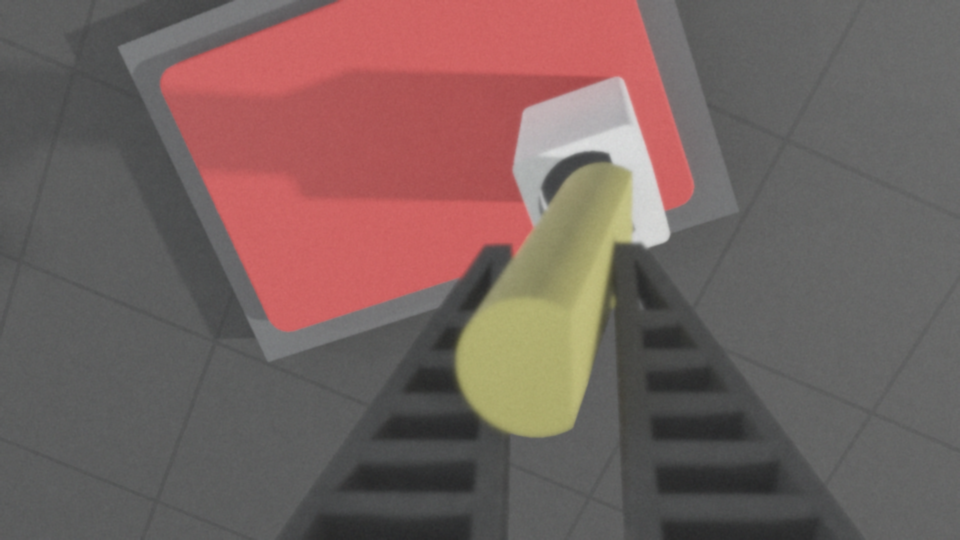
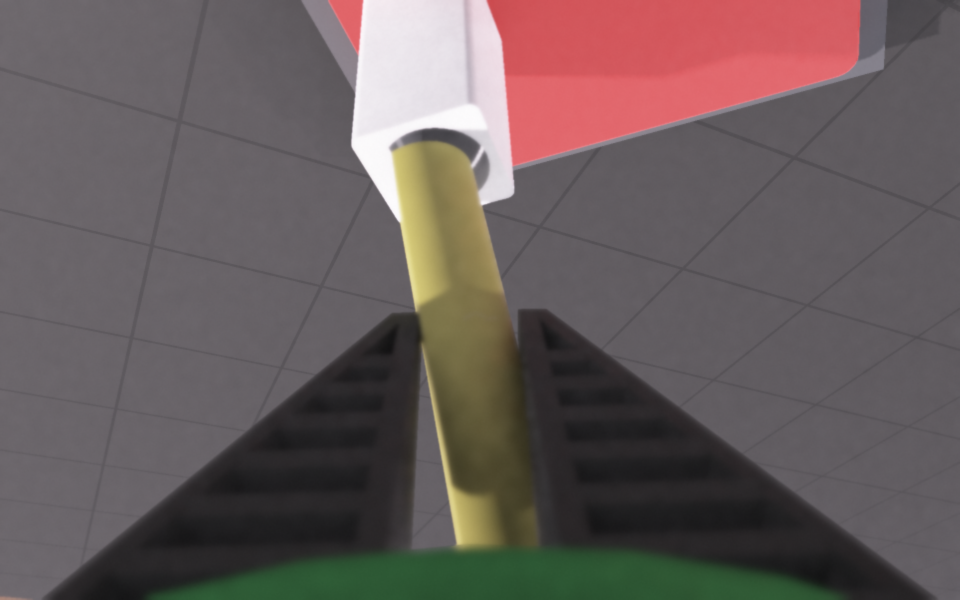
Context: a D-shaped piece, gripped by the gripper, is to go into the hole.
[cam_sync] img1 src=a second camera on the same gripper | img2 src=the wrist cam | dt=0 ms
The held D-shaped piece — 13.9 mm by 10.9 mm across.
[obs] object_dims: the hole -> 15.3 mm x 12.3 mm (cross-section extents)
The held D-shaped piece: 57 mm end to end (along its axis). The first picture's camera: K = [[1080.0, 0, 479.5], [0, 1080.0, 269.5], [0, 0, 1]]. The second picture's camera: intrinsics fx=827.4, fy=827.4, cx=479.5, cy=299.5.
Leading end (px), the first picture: (604, 210)
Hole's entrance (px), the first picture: (591, 202)
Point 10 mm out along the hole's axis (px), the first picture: (593, 224)
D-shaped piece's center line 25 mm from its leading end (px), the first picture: (579, 264)
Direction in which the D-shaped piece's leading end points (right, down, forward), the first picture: [0.23, -0.31, 0.92]
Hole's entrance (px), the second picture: (435, 169)
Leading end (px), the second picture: (423, 178)
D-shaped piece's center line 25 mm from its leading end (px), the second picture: (453, 327)
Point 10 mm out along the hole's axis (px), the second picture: (436, 221)
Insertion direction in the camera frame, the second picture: [-0.04, -0.79, 0.61]
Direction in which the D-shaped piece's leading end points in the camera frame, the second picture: [-0.19, -0.81, 0.56]
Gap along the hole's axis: 2.3 mm
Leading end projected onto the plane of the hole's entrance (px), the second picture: (423, 166)
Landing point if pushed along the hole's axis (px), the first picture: (604, 205)
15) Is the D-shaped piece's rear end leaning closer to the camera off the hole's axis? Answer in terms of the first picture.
Yes
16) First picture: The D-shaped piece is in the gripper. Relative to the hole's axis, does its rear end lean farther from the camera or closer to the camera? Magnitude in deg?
3° closer
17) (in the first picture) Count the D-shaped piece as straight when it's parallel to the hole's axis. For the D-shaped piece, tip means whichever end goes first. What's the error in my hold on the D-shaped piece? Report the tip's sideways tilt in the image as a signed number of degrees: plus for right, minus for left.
8°
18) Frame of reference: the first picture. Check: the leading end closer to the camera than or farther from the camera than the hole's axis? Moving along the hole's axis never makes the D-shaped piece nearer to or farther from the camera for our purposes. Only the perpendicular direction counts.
Farther
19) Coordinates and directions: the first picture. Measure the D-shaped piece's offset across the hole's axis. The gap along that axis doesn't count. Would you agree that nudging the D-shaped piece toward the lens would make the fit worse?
No
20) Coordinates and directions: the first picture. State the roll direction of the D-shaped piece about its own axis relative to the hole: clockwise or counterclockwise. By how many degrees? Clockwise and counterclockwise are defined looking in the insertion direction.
18° clockwise
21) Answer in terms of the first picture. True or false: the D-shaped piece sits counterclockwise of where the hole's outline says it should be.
False.
